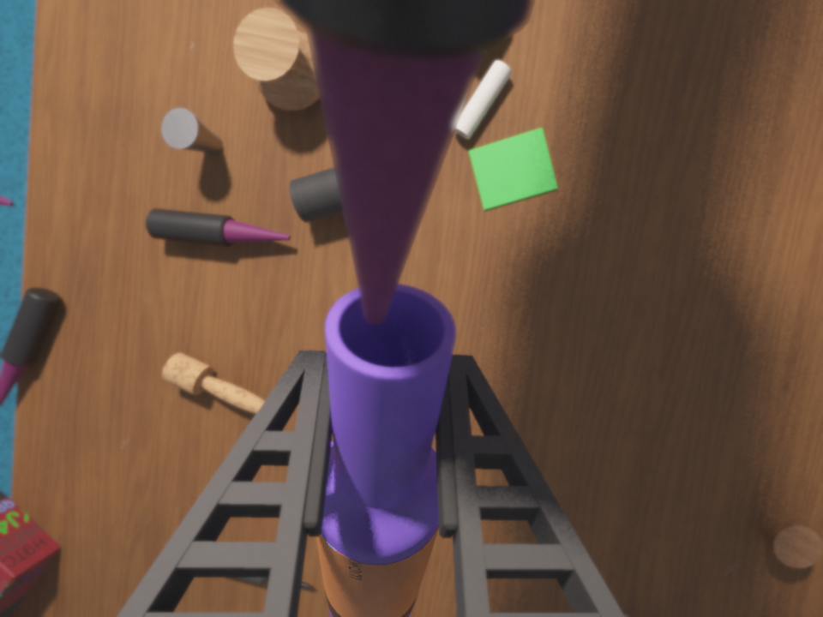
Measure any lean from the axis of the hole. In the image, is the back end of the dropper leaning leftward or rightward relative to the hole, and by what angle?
Rightward, 2°

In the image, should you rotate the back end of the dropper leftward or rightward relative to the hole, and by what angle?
Leftward, 2°

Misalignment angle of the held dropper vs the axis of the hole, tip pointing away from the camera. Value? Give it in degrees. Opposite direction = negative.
8

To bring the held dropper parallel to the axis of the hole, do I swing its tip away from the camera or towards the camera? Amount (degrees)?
Towards, 8°

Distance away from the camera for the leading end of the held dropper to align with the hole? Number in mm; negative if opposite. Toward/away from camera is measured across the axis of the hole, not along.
-0.6

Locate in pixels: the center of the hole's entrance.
(391, 325)

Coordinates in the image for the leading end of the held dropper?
(374, 316)

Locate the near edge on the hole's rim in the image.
(390, 367)

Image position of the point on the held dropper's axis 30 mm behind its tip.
(396, 36)

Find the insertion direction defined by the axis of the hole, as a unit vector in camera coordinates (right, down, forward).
[-0.08, 0.72, 0.69]

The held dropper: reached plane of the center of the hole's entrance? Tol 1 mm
Yes

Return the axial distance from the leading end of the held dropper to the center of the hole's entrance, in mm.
0.8 mm

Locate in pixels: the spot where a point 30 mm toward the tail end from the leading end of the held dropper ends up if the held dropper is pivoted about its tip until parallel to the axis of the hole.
(386, 14)

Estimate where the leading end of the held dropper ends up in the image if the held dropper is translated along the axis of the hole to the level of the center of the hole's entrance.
(374, 321)

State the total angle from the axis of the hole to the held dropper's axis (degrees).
8°
